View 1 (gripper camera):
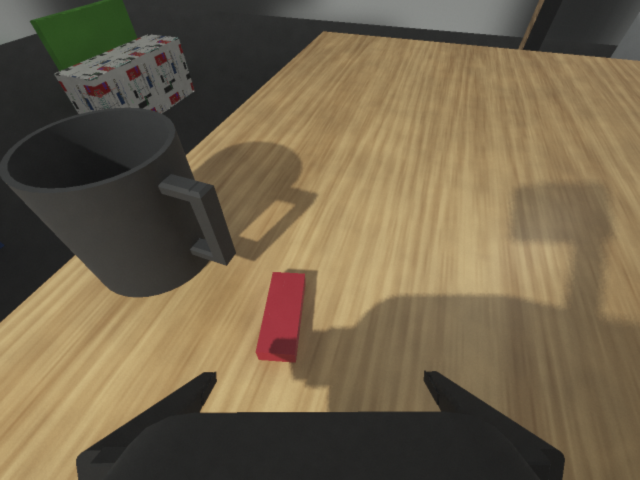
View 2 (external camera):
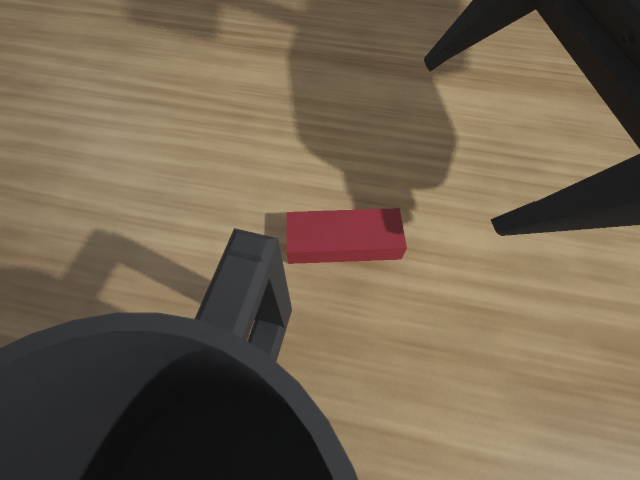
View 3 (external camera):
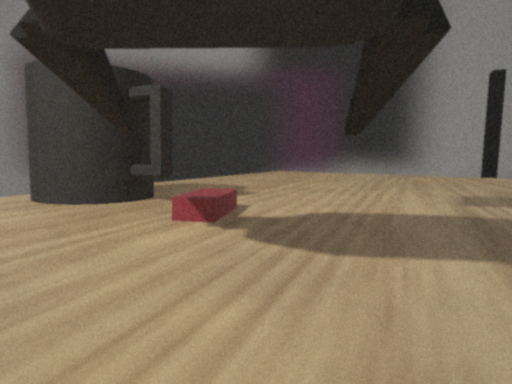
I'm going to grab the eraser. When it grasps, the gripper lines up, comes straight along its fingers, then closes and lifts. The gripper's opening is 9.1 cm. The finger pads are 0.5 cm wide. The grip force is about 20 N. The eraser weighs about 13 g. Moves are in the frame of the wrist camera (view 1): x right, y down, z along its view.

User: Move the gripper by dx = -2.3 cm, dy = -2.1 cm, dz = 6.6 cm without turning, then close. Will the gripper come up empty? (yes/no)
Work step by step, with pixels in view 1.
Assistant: Open fingertips: (215, 299) and (354, 299)
Their height above the table: 1.0 cm
Way in: clear.
The fingers overlap it by 0.7 cm from their tips.
Width at the pads: 2.2 cm
Once gripped, the pads press on it about 5° from head-on.
Weight: about 13 g
Center of mass: (283, 313)
The pads can hold that.
Answer: no

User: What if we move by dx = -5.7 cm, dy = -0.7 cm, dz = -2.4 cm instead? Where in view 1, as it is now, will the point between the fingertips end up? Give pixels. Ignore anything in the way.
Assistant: (160, 387)

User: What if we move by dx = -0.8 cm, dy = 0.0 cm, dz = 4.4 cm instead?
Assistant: (307, 342)
